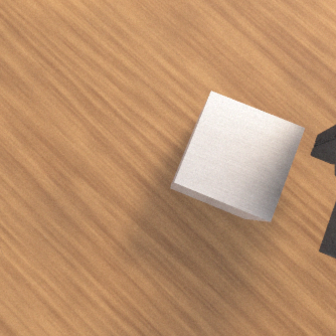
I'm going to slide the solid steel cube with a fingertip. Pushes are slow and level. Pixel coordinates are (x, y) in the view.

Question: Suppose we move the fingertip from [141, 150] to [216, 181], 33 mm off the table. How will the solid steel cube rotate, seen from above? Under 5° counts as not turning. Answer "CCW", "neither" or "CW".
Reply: CCW
